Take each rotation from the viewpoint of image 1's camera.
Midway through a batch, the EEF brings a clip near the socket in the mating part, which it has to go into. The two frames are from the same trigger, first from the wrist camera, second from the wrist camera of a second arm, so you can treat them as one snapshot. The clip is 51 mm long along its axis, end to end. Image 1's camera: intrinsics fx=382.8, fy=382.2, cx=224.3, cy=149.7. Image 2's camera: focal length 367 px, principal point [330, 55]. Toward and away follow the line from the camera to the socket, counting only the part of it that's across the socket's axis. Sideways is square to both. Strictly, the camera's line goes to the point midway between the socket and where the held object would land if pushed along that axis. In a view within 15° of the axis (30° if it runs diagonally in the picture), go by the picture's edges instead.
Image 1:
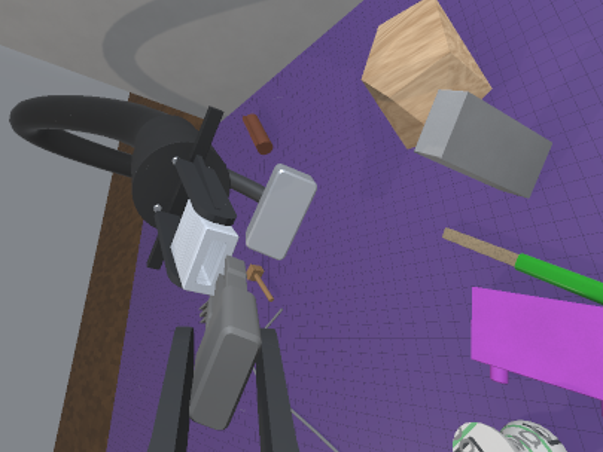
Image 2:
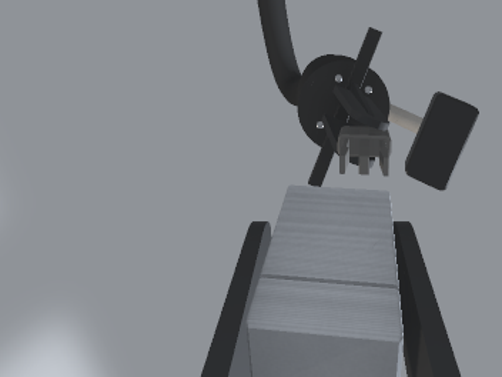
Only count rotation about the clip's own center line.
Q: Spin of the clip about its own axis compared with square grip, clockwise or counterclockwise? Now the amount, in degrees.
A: 20.5° clockwise

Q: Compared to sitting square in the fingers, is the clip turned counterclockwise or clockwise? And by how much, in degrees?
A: 20.5° clockwise
